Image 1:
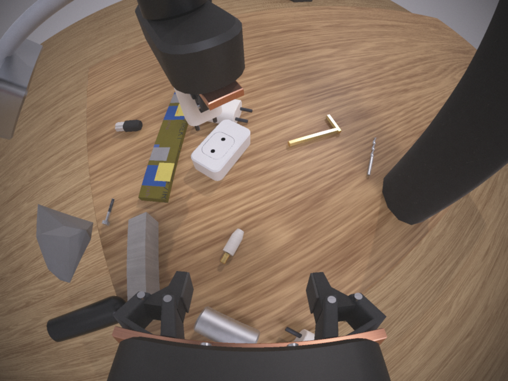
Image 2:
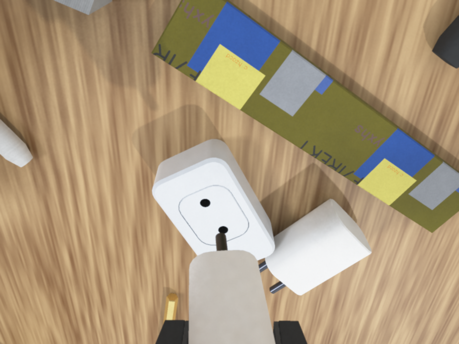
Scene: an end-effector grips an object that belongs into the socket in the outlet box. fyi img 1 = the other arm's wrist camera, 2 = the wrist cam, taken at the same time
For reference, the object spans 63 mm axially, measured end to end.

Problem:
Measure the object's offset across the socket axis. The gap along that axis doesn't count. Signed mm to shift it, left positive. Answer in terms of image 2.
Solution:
3 mm
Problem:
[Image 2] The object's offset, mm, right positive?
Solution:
3 mm
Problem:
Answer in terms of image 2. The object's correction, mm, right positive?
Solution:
-3 mm
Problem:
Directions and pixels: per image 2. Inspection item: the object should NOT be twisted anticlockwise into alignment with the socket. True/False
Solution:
False
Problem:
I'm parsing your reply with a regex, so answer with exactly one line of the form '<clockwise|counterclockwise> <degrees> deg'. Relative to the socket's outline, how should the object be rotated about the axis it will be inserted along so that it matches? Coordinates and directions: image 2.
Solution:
counterclockwise 27 deg
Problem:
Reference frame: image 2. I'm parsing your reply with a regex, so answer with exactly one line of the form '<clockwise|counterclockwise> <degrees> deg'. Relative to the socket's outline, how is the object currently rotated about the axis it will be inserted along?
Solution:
clockwise 27 deg
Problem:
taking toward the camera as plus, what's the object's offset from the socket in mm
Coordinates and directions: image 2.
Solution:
+7 mm
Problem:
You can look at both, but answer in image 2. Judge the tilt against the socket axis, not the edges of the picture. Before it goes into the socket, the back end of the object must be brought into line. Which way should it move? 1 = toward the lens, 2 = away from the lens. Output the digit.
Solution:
2
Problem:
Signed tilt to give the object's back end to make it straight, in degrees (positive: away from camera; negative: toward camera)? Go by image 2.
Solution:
+2°
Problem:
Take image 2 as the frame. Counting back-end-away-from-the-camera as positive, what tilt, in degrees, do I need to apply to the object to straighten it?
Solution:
2 degrees
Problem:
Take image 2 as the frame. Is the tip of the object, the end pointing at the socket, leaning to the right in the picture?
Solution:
No
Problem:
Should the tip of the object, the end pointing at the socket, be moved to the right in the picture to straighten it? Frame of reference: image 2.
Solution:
Yes
